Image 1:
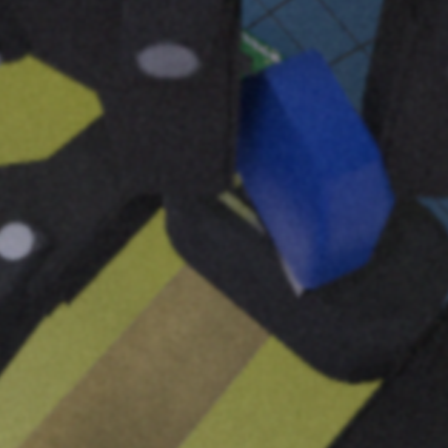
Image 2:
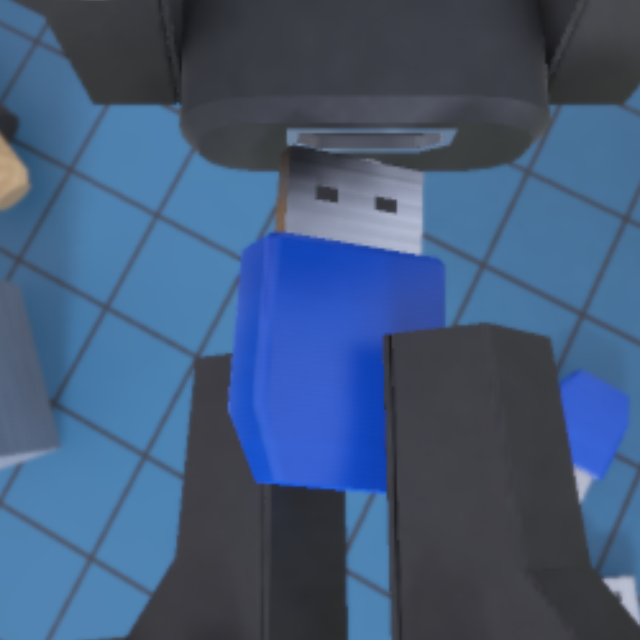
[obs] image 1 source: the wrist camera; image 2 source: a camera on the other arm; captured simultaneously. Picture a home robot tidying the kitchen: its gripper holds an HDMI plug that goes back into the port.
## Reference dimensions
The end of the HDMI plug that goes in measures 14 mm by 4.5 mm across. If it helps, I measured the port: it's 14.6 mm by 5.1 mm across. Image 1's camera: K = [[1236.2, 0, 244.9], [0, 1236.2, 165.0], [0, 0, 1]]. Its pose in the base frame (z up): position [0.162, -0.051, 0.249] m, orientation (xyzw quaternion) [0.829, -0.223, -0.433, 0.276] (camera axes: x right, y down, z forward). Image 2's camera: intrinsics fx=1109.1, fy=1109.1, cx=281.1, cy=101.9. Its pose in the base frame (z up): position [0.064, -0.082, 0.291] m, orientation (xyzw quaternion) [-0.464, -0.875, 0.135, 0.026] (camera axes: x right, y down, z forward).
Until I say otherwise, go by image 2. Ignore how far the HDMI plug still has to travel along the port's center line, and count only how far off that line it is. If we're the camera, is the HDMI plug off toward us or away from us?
toward us
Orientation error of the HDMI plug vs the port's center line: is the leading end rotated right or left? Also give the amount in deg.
4 degrees right
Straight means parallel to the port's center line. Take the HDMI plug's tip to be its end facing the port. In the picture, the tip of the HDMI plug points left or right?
right
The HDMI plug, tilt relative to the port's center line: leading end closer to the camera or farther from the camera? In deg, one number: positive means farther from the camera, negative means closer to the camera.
1
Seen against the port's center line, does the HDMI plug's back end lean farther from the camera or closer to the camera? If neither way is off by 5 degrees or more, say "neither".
neither
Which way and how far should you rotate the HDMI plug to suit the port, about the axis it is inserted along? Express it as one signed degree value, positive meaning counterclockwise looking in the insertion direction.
+22°
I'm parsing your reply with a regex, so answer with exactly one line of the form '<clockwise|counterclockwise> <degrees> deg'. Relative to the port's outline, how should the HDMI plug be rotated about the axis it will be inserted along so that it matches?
counterclockwise 22 deg
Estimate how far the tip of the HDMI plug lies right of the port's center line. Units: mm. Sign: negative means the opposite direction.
-2.1
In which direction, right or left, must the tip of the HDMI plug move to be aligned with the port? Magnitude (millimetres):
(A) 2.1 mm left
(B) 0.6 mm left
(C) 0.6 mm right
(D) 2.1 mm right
D
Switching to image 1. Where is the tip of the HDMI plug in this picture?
[287, 236]
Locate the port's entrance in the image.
[290, 216]
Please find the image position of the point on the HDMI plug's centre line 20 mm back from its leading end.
[308, 160]
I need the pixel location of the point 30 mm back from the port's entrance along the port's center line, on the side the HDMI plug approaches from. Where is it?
[308, 78]
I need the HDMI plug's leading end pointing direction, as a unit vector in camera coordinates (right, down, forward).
[-0.07, 0.42, 0.90]
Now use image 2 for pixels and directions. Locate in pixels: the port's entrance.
[369, 140]
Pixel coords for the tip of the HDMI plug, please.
[348, 162]
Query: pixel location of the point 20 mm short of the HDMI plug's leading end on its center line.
[337, 371]
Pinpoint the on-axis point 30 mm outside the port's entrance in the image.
[378, 449]
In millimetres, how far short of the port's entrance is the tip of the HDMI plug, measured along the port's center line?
3.4 mm
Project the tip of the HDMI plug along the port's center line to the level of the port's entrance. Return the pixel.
[348, 129]
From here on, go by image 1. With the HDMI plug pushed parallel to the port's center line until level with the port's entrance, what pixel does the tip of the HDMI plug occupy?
[286, 248]
